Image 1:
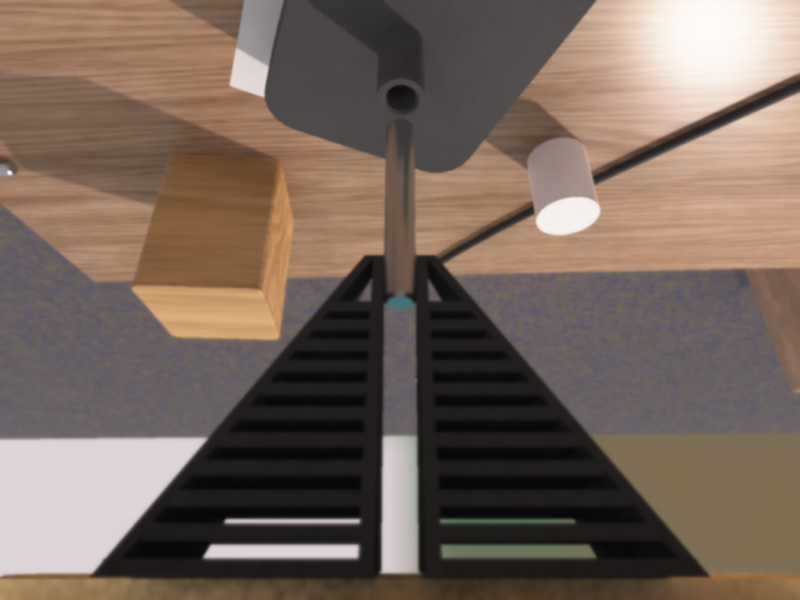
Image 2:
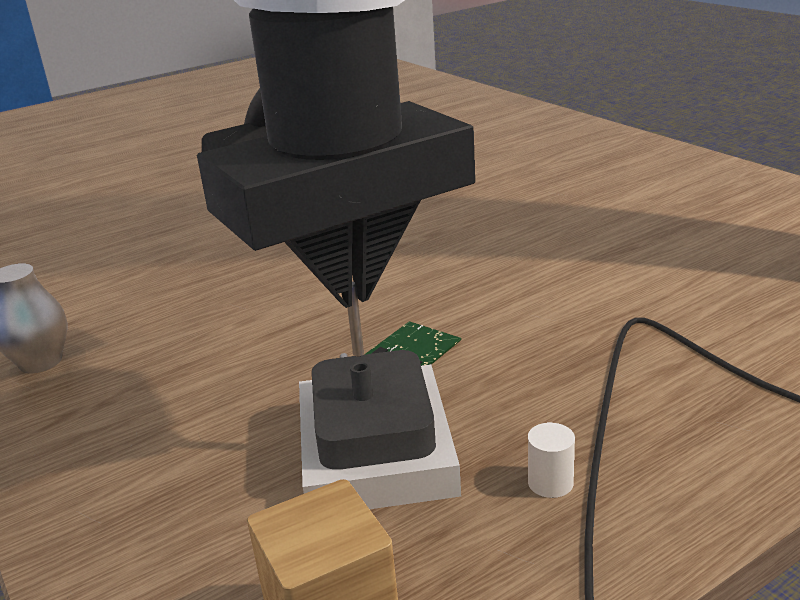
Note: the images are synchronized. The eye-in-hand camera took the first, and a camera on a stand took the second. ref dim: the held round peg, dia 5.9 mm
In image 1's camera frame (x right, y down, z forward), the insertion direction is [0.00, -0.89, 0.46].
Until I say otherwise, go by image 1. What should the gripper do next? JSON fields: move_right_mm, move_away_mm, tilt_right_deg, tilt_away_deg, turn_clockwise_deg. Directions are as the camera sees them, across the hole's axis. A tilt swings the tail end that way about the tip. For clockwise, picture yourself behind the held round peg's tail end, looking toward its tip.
{"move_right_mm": 0.2, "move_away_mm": -0.3, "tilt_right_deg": 0, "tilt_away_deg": 0, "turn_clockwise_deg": 0}
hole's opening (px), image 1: (400, 99)
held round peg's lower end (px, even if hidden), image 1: (400, 126)
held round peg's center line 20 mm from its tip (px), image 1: (400, 201)
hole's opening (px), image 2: (360, 366)
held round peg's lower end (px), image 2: (358, 354)
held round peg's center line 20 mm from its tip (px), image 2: (354, 321)
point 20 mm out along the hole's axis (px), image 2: (356, 334)
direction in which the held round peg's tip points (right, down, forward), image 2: [0.07, 0.87, 0.48]
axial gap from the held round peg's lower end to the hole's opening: 8 mm
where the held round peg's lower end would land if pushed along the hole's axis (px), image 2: (360, 366)
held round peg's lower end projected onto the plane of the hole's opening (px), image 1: (400, 101)
